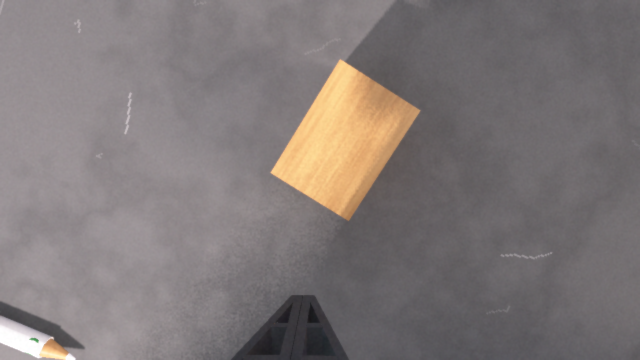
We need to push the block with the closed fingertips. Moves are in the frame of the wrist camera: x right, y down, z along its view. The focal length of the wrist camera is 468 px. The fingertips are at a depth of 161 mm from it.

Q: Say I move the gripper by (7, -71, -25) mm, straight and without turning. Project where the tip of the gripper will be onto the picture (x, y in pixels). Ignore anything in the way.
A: (325, 93)

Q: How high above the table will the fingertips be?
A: 33 mm

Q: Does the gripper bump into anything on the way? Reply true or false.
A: true

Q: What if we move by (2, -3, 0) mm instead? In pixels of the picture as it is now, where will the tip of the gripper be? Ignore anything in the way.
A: (308, 305)

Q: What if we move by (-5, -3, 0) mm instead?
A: (287, 303)

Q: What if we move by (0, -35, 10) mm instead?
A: (304, 209)
